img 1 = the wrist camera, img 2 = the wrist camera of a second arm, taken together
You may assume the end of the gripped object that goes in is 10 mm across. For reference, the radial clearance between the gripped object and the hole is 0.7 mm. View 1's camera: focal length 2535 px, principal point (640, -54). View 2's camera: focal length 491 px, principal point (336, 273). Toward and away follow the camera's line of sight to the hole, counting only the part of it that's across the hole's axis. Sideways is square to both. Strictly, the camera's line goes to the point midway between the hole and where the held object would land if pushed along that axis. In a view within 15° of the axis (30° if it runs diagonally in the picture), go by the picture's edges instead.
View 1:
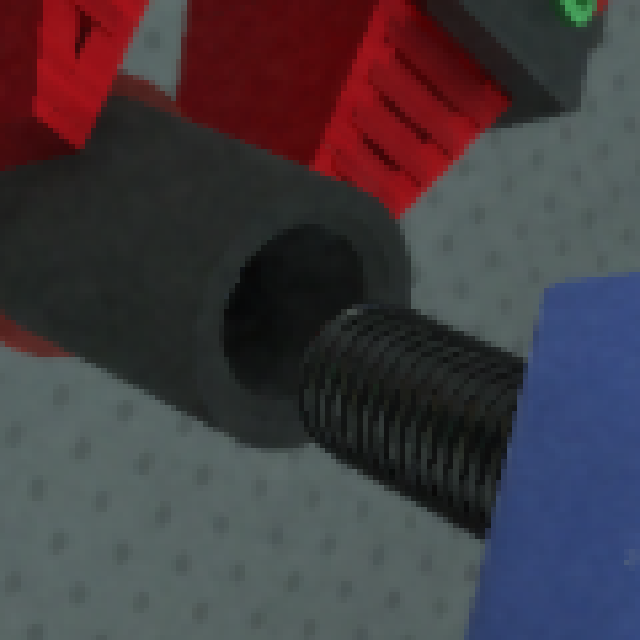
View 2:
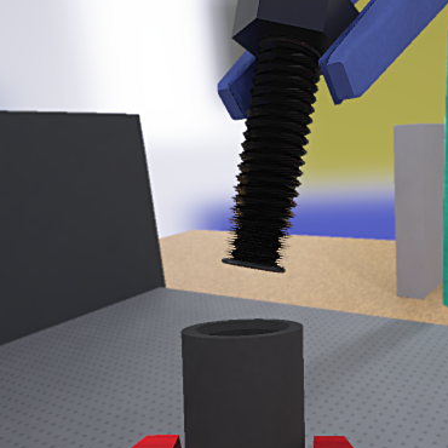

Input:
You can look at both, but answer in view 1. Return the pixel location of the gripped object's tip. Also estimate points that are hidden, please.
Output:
(364, 379)
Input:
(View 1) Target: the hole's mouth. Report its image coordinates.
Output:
(307, 317)
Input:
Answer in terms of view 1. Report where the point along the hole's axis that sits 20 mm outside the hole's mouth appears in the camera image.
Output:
(526, 417)
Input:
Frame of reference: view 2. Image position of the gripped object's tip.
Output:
(253, 268)
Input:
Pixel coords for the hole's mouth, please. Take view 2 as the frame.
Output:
(243, 327)
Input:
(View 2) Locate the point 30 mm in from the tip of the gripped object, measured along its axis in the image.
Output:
(288, 69)
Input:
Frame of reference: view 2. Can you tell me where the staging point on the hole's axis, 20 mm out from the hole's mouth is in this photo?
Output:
(239, 189)
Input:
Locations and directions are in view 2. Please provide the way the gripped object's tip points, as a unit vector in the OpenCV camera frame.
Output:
[-0.17, 0.98, 0.01]
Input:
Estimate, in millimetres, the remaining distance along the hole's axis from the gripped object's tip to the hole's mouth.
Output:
8.6 mm
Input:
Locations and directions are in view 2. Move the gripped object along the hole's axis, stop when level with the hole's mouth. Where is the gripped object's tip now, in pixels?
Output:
(254, 324)
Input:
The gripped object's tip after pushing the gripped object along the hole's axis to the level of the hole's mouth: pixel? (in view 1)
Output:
(275, 337)
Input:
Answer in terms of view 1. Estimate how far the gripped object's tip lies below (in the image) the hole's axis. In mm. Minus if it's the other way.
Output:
1.9
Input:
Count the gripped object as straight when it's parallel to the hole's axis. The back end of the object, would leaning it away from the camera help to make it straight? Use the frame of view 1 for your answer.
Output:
Yes
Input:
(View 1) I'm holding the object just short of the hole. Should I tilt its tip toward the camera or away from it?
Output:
Toward the camera.
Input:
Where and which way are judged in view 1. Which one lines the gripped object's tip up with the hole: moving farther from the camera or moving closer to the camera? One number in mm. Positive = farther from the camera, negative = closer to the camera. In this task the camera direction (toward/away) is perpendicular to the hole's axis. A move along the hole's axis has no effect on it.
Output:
1.7
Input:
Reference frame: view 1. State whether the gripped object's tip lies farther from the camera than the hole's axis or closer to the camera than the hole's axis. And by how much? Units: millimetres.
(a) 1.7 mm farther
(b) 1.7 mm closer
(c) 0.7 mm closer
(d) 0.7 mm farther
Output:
b
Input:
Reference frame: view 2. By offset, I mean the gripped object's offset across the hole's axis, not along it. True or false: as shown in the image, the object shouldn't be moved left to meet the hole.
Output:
False
